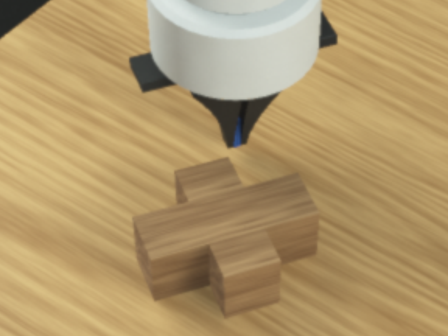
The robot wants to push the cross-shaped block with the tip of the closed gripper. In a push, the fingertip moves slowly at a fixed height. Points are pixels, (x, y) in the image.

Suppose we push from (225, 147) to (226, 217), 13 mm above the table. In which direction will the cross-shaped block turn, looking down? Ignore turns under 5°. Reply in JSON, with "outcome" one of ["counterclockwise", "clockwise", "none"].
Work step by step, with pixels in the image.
In the image, it goes mostly down.
The center of mass is at (226, 236).
The push's line passes through the center of mass.
Pushing down, through the center of mass, slides it with almost no turn.
Answer: {"outcome": "none"}
